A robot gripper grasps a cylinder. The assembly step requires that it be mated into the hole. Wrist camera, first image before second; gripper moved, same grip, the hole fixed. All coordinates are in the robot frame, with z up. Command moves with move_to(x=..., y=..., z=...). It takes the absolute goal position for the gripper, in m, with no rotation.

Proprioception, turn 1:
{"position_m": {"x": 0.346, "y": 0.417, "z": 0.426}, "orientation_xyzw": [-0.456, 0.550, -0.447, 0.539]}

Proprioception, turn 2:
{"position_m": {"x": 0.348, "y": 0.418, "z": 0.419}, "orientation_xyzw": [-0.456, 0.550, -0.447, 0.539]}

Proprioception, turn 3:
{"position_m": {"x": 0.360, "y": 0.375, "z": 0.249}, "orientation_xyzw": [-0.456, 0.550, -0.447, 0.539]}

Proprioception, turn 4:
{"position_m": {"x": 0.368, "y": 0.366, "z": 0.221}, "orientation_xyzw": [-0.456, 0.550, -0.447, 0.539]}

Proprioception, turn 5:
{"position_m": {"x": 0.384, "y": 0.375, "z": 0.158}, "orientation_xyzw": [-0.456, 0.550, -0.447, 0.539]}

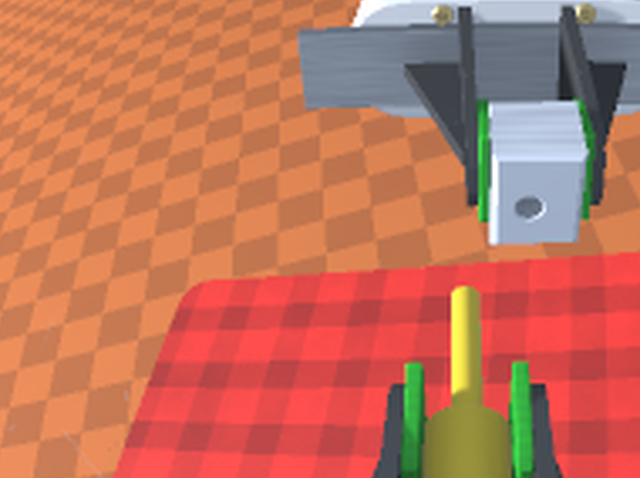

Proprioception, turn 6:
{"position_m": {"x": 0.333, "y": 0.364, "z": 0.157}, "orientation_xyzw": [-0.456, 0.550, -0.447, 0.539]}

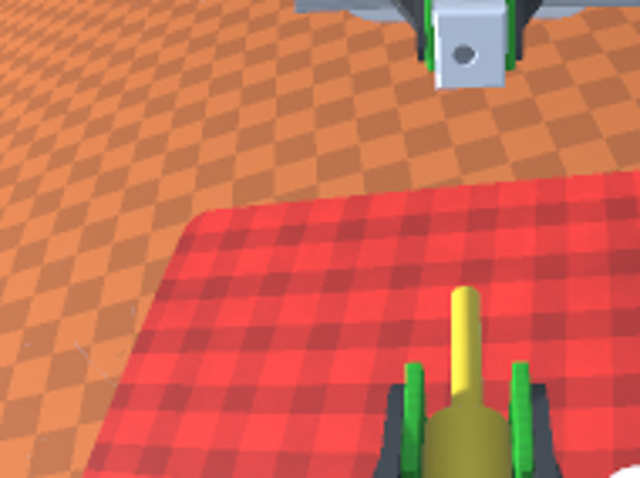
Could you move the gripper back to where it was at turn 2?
move_to(x=0.348, y=0.418, z=0.419)
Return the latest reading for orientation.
[-0.456, 0.550, -0.447, 0.539]
